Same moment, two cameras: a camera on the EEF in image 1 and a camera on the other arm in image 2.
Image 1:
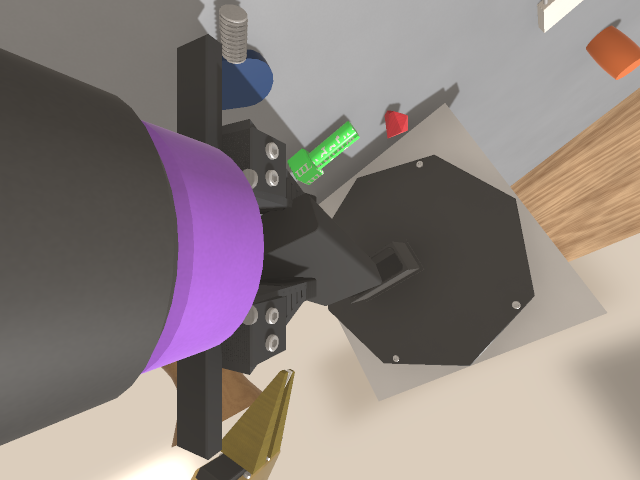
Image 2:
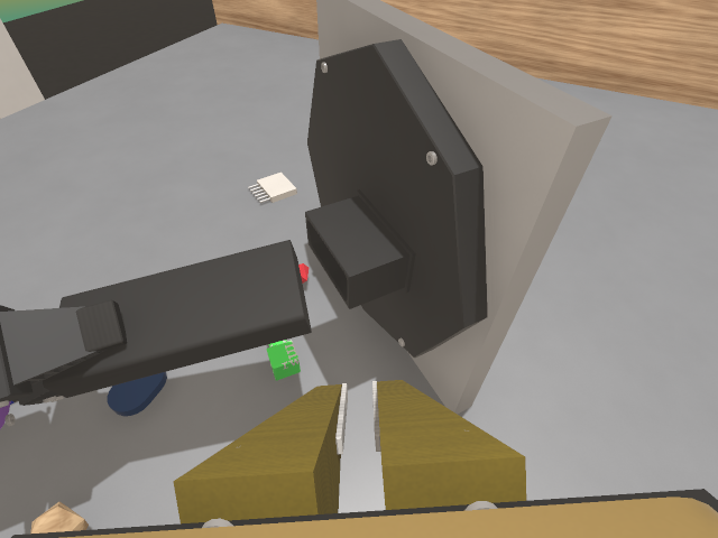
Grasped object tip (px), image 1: [348, 284]
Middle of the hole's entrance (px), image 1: [370, 273]
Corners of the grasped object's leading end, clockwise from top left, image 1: [316, 285], [374, 260], [383, 283], [323, 307]
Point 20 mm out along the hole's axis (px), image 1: [358, 275]
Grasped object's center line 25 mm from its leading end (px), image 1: [335, 276]
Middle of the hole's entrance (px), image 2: [326, 259]
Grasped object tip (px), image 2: [300, 284]
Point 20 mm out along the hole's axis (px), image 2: [286, 272]
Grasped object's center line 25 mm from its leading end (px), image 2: [245, 298]
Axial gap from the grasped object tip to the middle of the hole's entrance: 17 mm
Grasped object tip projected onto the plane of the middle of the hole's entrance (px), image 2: [335, 271]
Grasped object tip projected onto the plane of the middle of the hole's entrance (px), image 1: [359, 282]

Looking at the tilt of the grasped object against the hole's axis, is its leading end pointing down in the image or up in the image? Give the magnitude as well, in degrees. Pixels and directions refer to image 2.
5° down

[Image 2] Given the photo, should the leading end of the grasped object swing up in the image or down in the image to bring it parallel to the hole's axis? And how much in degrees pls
5° up

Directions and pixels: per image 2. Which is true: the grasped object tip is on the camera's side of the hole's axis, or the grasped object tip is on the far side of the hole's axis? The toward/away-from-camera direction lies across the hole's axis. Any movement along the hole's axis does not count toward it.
Camera's side

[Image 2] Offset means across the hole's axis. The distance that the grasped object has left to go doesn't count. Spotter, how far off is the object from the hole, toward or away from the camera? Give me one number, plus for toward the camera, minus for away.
+8 mm

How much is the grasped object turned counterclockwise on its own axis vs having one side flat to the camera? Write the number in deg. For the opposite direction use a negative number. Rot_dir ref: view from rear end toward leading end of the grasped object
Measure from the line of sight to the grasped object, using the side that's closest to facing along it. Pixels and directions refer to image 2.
35

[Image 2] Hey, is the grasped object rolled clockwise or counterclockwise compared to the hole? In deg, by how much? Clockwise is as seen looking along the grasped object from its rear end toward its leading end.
6° clockwise

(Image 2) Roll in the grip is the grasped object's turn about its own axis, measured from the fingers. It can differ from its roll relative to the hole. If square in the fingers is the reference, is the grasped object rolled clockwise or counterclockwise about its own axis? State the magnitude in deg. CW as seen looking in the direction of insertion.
25° counterclockwise

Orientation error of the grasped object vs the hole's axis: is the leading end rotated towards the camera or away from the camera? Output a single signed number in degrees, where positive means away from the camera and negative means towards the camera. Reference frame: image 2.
-16

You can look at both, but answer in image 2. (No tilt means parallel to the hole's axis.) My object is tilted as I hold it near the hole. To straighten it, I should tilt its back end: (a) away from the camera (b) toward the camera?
b

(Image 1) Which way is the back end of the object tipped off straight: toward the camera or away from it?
The back end is tipped toward the camera.
